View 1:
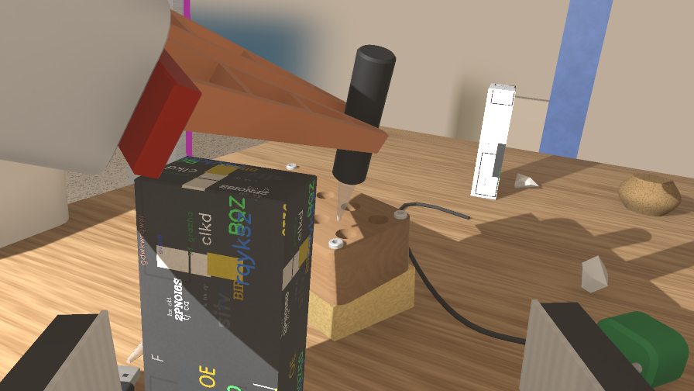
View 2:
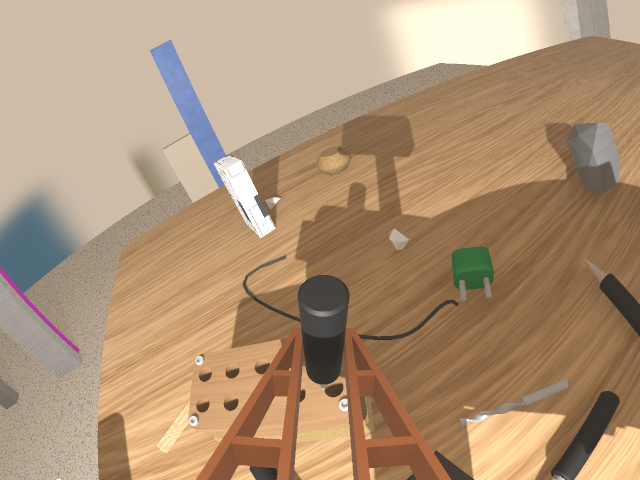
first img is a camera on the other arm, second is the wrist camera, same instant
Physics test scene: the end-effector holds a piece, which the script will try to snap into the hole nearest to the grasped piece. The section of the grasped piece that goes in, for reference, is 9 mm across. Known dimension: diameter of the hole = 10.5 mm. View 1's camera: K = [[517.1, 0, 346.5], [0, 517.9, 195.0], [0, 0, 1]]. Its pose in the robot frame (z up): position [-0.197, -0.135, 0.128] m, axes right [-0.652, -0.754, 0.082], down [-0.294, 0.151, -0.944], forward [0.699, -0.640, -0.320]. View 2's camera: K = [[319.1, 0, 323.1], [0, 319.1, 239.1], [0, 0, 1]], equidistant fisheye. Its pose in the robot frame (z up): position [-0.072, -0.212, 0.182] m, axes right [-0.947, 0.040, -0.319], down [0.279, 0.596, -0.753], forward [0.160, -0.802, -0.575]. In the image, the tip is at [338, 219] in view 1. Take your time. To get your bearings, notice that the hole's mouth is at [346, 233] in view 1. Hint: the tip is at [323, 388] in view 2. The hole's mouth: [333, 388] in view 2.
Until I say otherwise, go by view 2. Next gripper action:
Swing the piece's tail end 18° left and 2° down in the image, pivoting on its tip. Move the piece 4 mm right and 2 mm up in the image. Then slide it straight in.
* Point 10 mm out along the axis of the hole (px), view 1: [345, 214]
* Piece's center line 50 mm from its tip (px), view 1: [359, 129]
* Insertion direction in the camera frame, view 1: [0.03, 0.91, 0.41]
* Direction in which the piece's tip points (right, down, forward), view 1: [-0.18, 0.78, 0.60]
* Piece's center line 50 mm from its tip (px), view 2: [323, 345]
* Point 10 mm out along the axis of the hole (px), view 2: [328, 382]
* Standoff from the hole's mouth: 6 mm
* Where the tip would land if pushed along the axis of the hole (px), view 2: [327, 391]
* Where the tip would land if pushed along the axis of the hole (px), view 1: [339, 231]
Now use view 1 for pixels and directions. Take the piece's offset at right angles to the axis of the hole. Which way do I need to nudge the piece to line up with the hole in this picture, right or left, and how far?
Right, 3 mm
